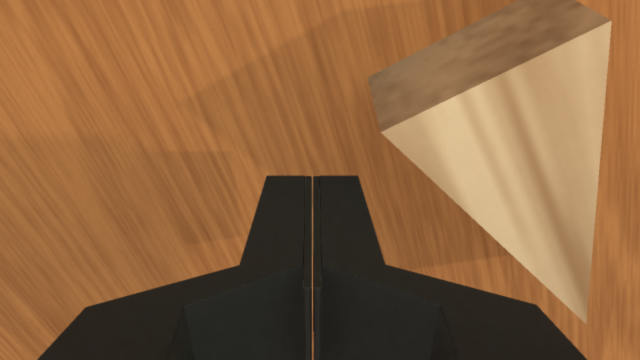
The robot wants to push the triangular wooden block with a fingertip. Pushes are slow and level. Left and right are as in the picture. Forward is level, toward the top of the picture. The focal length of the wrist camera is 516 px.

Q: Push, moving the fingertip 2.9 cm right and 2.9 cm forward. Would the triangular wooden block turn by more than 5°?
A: Yes

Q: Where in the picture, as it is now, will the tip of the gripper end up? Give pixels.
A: (505, 62)
